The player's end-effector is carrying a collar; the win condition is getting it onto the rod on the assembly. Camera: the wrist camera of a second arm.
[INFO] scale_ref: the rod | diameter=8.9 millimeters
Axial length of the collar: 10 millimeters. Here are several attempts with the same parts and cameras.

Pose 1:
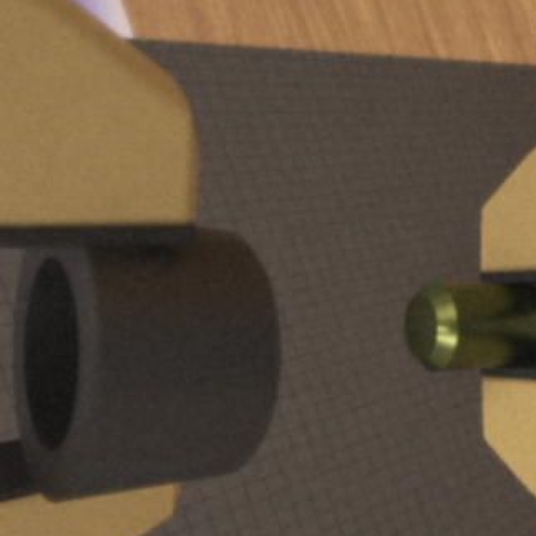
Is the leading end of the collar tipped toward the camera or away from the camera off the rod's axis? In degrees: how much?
Away, 11 deg
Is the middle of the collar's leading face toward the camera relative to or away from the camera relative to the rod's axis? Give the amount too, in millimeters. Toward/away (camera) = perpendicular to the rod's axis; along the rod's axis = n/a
Toward, 1.5 mm
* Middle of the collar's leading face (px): (219, 352)
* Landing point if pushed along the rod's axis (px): (429, 342)
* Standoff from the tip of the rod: 18.1 mm

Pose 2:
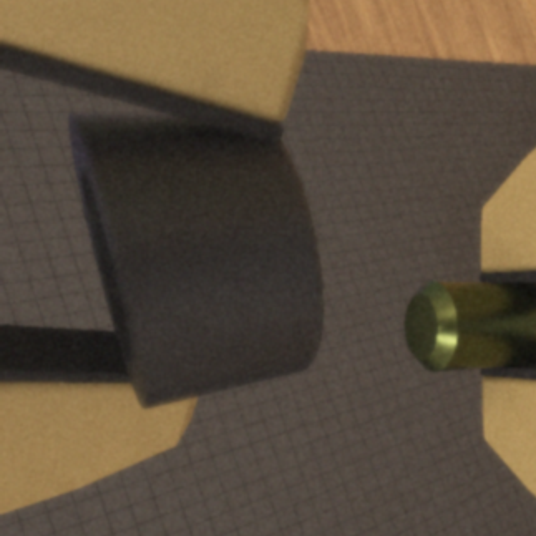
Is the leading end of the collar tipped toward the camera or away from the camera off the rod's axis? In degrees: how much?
Toward, 2 deg
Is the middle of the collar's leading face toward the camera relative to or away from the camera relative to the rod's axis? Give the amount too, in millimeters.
Toward, 5.3 mm
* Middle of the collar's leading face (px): (275, 249)
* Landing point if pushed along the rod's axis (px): (451, 259)
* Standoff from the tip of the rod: 15.1 mm

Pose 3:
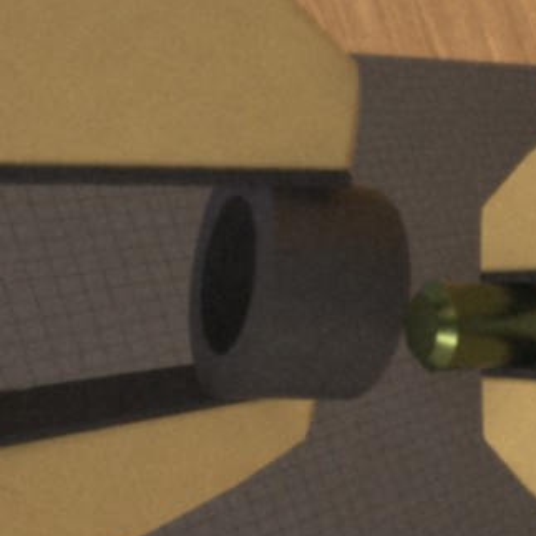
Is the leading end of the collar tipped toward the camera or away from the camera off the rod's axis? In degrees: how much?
Away, 3 deg
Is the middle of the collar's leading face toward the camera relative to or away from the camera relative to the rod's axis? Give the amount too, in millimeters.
Toward, 1.8 mm
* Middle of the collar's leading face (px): (353, 294)
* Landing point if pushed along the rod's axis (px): (429, 295)
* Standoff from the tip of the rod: 7.5 mm

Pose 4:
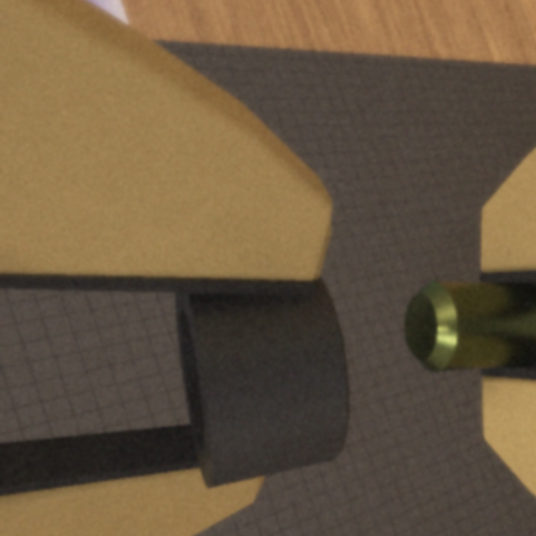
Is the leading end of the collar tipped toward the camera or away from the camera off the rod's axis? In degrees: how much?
Toward, 6 deg
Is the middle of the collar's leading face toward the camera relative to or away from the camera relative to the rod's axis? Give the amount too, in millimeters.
Away, 4.3 mm
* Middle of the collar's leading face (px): (317, 362)
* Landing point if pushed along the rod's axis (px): (400, 357)
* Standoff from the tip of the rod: 8.5 mm

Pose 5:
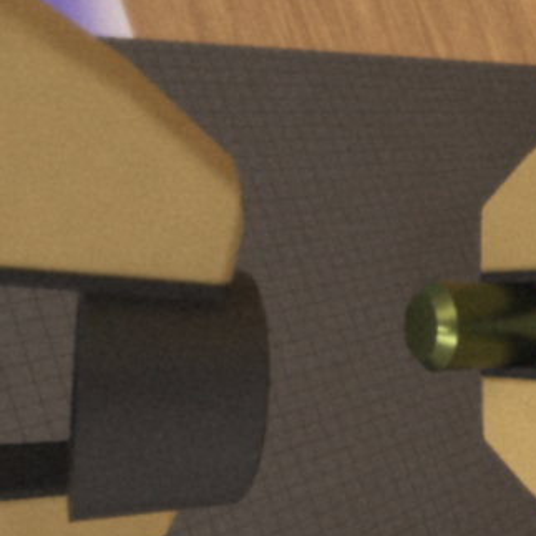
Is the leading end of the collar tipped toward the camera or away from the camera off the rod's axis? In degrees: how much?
Toward, 2 deg
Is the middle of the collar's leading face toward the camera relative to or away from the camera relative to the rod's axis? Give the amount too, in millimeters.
Away, 0.2 mm
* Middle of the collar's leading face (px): (238, 385)
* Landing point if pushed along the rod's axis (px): (421, 370)
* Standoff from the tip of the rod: 16.5 mm
